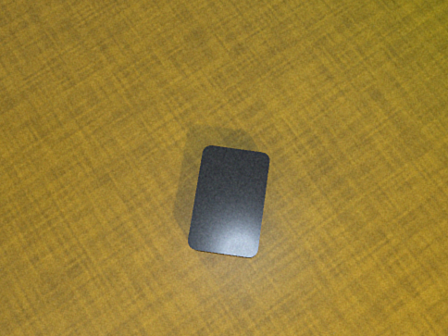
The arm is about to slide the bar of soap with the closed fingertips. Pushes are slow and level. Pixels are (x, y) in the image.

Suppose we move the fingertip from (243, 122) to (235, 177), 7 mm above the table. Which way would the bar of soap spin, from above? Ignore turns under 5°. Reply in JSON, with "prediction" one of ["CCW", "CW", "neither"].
{"prediction": "neither"}
